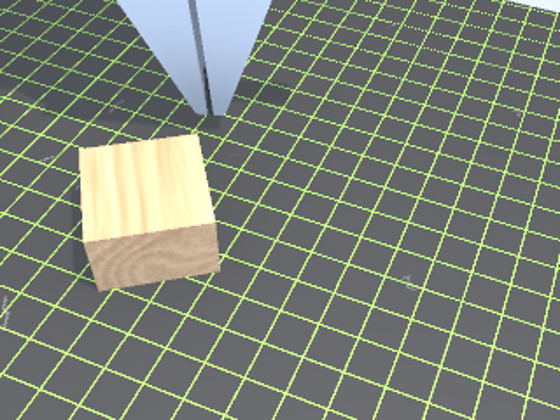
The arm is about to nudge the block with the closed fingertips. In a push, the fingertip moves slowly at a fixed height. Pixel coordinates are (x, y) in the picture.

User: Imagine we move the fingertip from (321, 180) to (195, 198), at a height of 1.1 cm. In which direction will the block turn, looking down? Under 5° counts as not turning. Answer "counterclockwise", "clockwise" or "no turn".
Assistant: no turn
